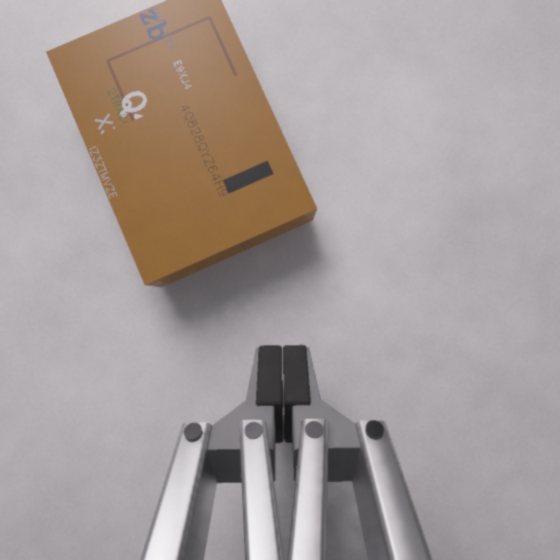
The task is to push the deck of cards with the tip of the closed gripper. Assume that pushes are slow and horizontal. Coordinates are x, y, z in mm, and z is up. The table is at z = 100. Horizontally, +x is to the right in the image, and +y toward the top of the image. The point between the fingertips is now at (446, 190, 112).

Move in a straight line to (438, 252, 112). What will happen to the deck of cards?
It slides, and turns counterclockwise by about 10° (seen from above).

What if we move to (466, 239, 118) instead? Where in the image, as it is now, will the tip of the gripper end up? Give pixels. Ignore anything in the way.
(344, 217)

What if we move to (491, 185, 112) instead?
(418, 382)
